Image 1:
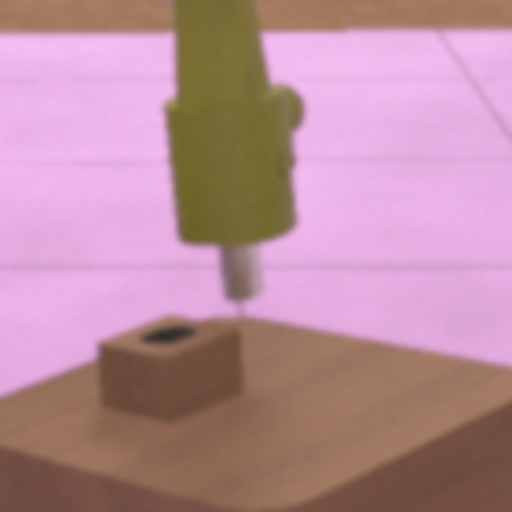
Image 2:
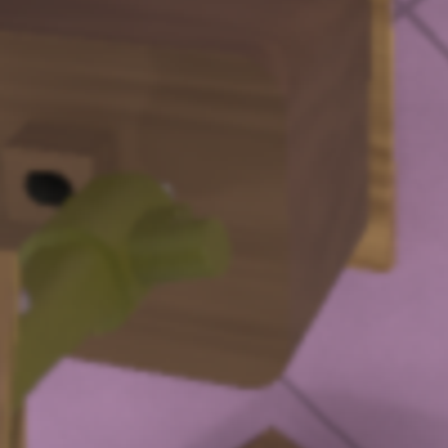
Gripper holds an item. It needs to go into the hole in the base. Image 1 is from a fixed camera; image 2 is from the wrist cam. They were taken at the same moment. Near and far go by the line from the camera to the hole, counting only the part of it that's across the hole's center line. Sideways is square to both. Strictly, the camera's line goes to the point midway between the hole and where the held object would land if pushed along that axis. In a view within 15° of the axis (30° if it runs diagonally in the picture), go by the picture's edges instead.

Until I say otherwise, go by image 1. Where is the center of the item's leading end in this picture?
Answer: (243, 295)
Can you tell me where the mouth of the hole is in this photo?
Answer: (168, 335)
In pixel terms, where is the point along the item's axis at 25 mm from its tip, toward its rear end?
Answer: (217, 38)
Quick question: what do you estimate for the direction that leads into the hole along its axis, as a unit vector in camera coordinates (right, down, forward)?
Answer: [0.11, 0.97, 0.24]
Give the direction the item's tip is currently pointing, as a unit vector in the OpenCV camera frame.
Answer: [0.14, 0.97, 0.21]
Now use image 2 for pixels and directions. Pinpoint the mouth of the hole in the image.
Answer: (48, 188)
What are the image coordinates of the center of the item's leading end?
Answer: (153, 197)
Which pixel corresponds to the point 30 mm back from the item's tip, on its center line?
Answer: (22, 337)
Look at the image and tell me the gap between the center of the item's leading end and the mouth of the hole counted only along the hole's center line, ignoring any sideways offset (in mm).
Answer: 0.6 mm
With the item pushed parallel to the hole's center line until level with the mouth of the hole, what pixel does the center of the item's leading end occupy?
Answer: (155, 195)
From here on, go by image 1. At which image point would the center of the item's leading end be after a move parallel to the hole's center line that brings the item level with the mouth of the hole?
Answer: (244, 300)
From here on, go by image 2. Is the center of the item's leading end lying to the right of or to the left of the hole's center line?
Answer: Right
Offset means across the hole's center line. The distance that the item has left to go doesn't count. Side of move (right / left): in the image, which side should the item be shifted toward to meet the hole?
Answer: Left
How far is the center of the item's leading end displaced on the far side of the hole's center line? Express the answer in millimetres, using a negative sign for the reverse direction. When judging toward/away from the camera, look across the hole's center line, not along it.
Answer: -8.5
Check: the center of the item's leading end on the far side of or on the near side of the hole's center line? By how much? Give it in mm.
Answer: Near side, 8.5 mm
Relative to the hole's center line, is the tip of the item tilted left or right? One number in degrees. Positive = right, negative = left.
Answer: 2
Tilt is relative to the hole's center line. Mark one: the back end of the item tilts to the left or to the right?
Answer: left
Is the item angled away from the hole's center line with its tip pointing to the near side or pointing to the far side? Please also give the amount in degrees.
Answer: Far side, 2°
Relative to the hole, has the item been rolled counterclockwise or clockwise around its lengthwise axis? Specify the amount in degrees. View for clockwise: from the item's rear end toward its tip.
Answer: Can't tell exactly from this view: probably between 3° clockwise and 25° counterclockwise. I'd look again from closer, or from another side.
